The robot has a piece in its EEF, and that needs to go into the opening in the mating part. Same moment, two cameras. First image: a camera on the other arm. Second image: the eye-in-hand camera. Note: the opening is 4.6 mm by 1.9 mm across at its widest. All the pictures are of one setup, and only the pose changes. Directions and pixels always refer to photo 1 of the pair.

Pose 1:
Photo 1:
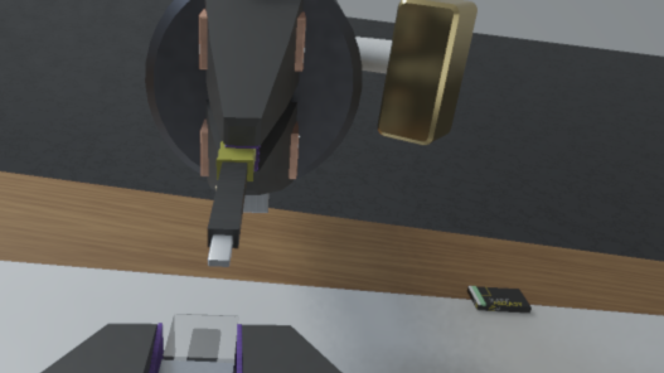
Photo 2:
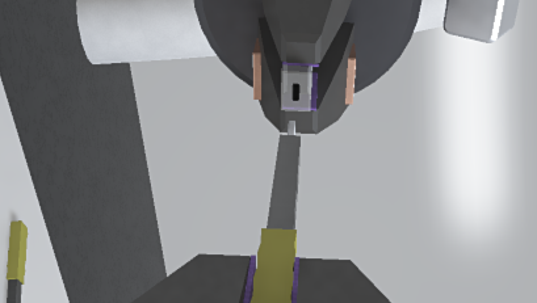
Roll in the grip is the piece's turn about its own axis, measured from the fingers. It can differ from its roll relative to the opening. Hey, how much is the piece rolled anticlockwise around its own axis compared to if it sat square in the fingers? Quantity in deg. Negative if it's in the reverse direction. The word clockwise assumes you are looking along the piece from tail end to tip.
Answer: 0
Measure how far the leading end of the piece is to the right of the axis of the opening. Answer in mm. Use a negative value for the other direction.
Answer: 0
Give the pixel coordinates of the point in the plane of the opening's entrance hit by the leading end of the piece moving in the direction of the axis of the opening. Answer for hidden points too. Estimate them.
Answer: [206, 333]

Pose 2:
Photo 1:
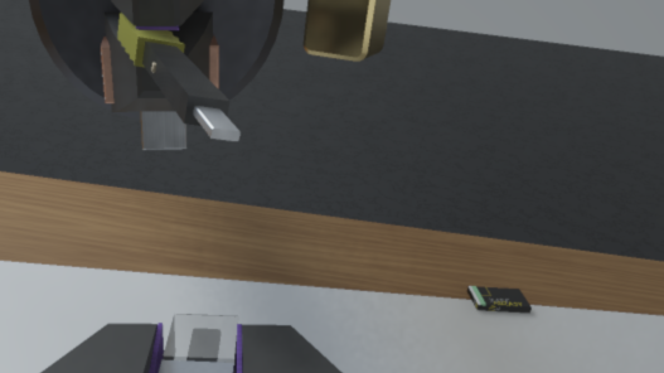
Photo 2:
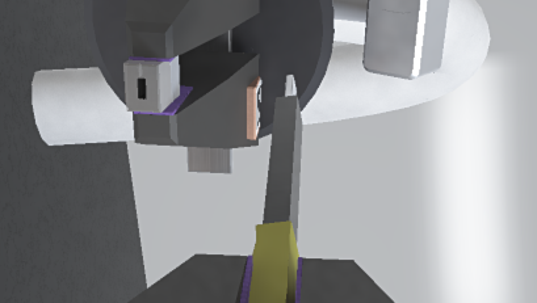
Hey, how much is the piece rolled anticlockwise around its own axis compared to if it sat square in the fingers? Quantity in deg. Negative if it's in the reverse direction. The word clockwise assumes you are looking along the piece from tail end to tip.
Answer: 11
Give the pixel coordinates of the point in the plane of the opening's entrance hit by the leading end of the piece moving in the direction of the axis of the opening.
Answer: [225, 136]

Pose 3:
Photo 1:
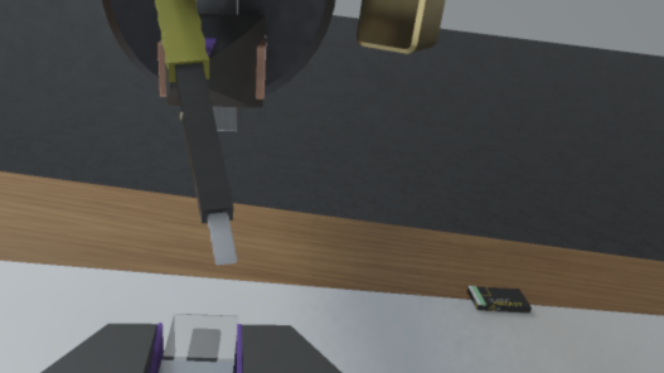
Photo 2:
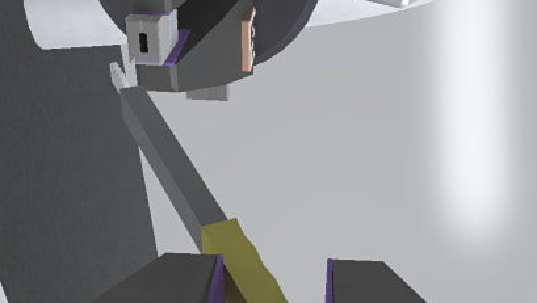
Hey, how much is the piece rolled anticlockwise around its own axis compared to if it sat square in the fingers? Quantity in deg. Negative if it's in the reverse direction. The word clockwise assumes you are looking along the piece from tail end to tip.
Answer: -4
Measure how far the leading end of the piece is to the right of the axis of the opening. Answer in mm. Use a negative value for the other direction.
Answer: 1
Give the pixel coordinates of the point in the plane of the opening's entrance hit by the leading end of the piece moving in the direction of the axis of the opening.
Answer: [215, 334]
